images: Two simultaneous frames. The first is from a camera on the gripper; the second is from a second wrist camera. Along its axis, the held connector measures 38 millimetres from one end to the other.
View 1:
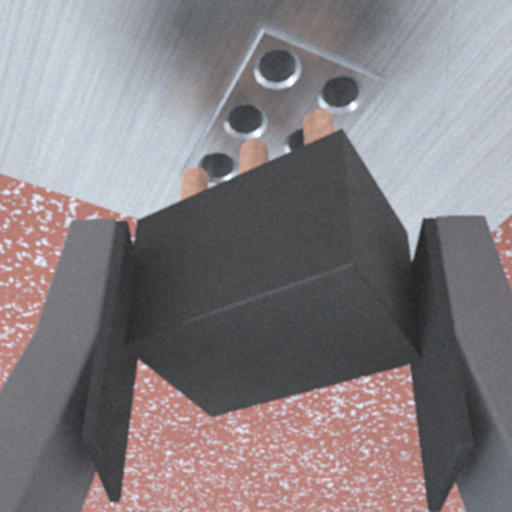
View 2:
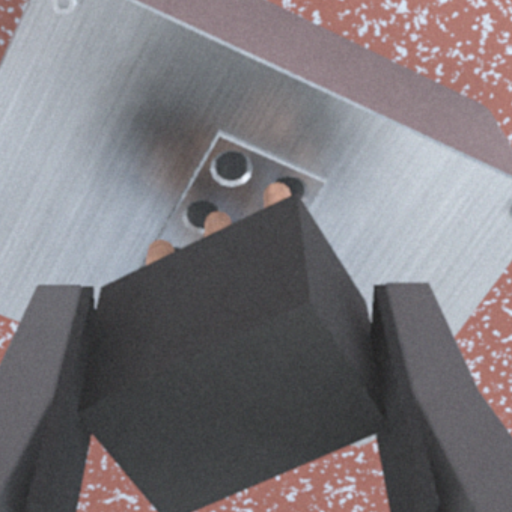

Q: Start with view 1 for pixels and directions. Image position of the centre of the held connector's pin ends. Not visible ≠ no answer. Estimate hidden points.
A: (271, 173)

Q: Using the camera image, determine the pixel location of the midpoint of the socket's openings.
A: (275, 133)

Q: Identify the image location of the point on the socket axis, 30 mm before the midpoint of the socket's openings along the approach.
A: (276, 261)

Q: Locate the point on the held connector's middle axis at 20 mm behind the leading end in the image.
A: (271, 260)

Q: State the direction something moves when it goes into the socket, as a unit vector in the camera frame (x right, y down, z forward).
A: [0.07, -0.81, 0.58]

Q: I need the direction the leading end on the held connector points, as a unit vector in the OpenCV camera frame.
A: [0.07, -0.81, 0.58]

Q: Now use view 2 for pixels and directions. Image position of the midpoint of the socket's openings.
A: (230, 228)

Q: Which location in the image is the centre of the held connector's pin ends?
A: (234, 246)

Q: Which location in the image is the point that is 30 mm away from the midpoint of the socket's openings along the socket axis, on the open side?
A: (229, 346)

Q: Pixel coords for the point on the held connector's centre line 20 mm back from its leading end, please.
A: (234, 326)

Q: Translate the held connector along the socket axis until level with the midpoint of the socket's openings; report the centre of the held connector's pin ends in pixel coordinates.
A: (234, 220)

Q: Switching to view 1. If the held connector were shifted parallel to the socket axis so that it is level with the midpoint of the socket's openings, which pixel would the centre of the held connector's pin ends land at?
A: (271, 142)

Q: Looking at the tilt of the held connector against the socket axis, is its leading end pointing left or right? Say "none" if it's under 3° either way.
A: none

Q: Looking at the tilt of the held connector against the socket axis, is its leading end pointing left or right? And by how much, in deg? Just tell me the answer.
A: 0°

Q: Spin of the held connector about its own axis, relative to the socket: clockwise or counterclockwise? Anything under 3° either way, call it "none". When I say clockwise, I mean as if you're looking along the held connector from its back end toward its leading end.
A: clockwise

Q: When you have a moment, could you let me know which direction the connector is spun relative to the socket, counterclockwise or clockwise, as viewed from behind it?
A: Clockwise

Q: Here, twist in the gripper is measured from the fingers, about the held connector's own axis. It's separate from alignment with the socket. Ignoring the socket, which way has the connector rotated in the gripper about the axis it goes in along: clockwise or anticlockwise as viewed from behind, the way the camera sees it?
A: anticlockwise

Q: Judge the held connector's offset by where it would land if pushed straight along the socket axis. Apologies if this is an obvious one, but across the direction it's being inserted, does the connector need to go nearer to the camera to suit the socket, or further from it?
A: nearer

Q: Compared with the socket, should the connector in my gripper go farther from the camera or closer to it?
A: It should go closer to the camera.

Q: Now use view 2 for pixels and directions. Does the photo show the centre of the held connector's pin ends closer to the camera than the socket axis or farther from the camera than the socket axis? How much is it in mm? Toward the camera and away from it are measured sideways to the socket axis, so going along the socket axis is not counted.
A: 2.0 mm closer

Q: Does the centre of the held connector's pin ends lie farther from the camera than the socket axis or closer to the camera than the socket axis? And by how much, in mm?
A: 2.0 mm closer
